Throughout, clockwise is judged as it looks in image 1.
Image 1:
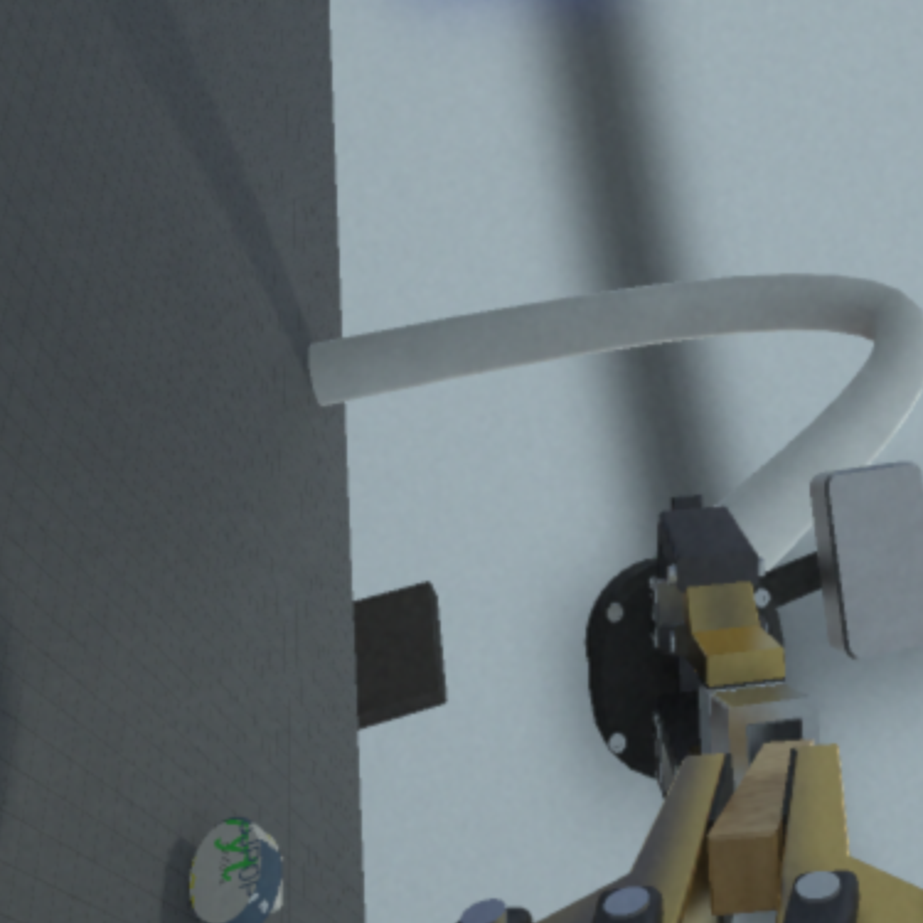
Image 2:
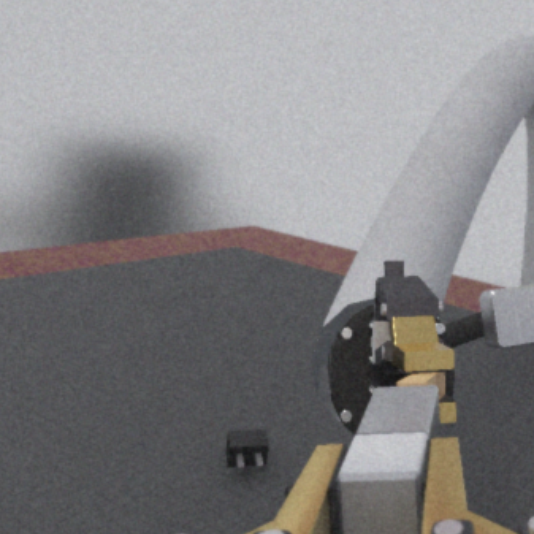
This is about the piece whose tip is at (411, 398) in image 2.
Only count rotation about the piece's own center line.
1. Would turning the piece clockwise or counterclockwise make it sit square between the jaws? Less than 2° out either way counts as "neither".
neither
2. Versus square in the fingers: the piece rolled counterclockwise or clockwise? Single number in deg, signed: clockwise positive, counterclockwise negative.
0.0
